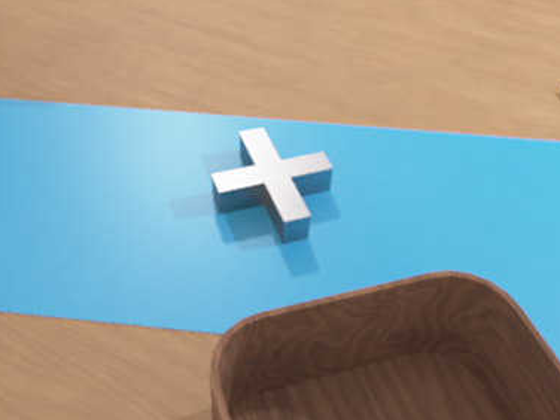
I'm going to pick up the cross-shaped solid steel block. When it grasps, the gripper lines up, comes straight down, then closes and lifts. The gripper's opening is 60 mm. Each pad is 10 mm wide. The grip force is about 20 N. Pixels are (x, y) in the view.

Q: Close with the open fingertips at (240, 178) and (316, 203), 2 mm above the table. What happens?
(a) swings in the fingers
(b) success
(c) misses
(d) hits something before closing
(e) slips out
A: b
